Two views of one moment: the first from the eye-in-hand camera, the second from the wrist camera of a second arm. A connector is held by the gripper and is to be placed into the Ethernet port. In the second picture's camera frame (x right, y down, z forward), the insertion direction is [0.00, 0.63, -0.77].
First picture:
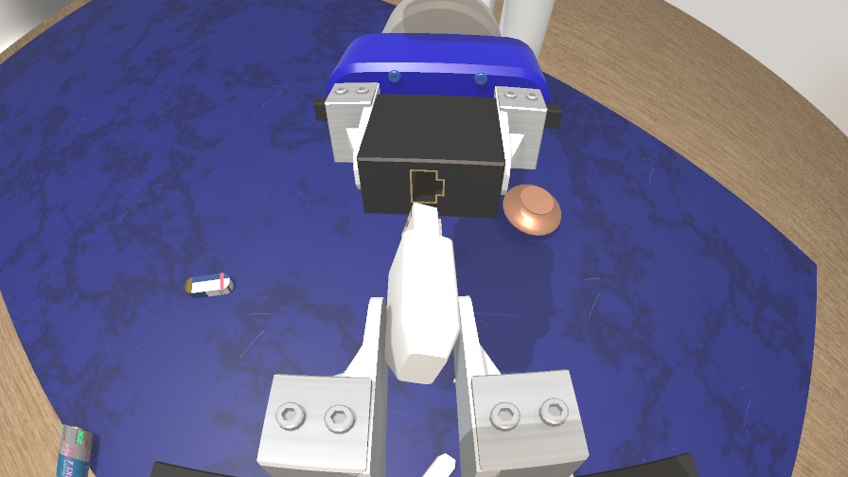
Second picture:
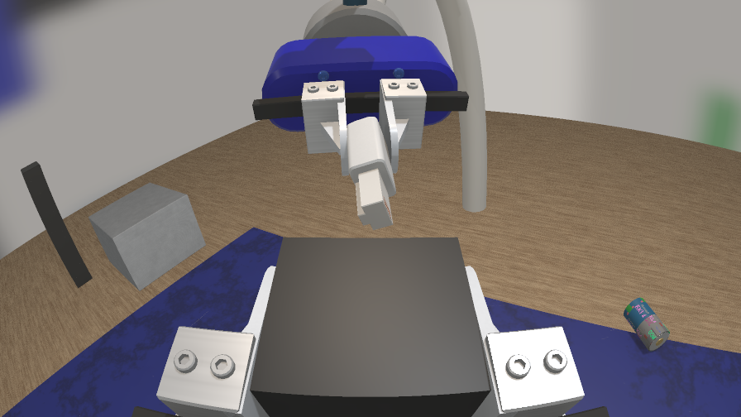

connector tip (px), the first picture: x=419, y=220
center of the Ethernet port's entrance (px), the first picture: x=423, y=187
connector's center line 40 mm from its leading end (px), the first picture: x=420, y=340
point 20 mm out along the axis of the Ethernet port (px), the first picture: x=419, y=233
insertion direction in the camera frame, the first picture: [0.06, -0.73, 0.68]
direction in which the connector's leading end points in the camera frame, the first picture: [-0.02, -0.65, 0.76]
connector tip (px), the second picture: x=377, y=216
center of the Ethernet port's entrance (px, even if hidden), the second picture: x=377, y=263
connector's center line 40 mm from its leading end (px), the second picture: x=367, y=139
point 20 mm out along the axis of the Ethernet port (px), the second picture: x=376, y=215
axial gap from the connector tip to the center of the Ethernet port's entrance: 1.70 cm
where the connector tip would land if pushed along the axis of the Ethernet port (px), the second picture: x=378, y=257
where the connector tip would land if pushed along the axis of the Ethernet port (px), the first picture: x=423, y=181
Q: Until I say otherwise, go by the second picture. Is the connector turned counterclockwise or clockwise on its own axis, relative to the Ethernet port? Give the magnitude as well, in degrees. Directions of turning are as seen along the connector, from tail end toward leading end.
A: clockwise, 18.0°
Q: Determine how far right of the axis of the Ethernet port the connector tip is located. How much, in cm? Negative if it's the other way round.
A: 0.02
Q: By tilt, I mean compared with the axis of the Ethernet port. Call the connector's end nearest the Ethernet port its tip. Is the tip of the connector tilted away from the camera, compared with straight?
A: Yes
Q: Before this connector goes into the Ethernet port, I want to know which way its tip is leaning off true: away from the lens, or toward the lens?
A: Away from the lens
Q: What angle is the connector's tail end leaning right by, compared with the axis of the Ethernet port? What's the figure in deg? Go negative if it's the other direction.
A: -4.6
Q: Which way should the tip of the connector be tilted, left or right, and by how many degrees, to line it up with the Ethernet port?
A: Left, 4.6 degrees
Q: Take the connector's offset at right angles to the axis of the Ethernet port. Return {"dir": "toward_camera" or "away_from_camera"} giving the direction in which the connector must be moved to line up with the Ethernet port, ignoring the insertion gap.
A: {"dir": "away_from_camera"}
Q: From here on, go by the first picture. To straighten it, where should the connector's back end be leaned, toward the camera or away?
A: It should be leaned away from the camera.
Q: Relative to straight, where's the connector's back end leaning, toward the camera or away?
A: It's leaning toward the camera.
